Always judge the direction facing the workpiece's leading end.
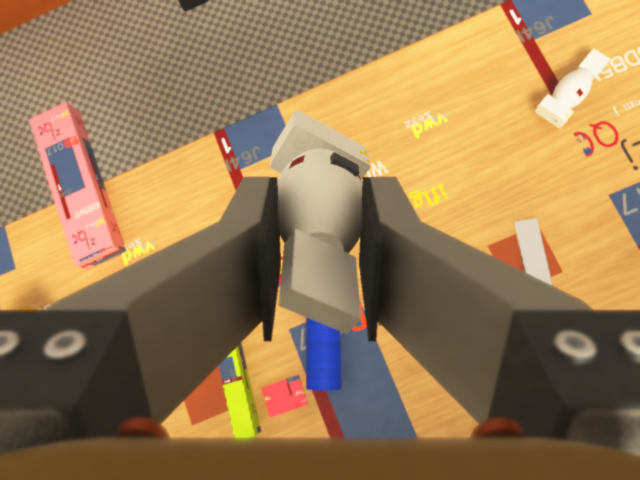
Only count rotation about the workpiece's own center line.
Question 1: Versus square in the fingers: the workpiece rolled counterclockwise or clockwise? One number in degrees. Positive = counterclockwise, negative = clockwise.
+31
